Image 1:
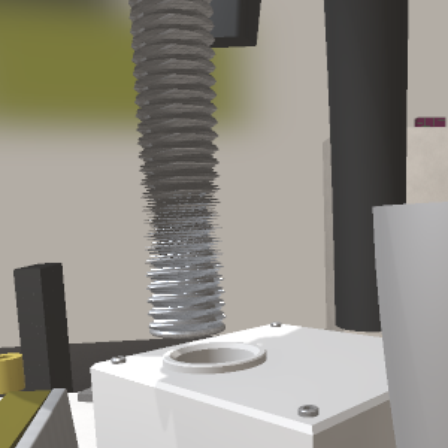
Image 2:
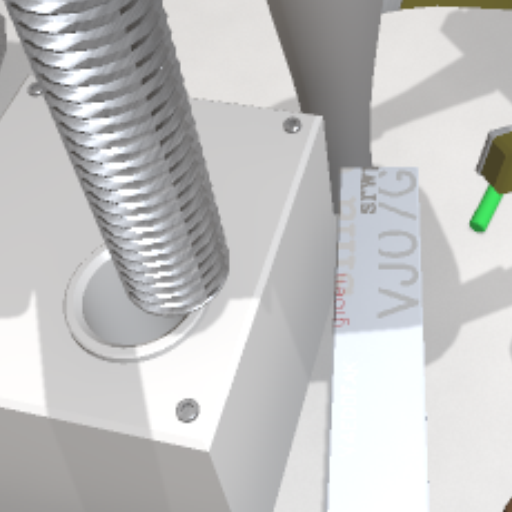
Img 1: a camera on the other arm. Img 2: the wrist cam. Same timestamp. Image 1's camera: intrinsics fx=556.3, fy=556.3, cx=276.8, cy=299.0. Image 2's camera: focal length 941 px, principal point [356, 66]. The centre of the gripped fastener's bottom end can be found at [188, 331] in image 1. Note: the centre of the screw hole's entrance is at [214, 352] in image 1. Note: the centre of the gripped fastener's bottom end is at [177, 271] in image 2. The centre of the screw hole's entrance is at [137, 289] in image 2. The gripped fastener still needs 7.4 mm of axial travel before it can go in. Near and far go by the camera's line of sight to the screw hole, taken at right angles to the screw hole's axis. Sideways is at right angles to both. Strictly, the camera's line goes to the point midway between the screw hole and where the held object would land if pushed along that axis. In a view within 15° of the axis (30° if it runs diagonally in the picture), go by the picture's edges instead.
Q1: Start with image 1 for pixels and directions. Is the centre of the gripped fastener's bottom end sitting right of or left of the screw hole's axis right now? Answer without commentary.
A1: Left
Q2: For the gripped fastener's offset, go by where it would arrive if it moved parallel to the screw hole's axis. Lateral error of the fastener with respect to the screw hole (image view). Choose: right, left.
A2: Left
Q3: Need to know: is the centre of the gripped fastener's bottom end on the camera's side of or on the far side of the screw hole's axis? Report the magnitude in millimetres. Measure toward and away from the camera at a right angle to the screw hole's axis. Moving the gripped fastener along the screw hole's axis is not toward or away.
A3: 6.6 mm to the camera's side
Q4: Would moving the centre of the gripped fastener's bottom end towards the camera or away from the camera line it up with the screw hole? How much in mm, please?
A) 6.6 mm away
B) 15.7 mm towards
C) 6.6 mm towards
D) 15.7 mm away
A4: A
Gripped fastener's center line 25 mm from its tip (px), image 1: [182, 232]
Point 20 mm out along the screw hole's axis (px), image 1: [211, 278]
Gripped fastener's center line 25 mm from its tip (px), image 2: [149, 187]
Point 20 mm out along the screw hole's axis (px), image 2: [113, 228]
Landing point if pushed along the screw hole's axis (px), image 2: [185, 293]
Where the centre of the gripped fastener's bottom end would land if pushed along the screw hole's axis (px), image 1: [189, 359]
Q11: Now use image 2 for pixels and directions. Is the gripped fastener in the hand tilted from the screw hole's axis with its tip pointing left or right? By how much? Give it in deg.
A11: 0 deg
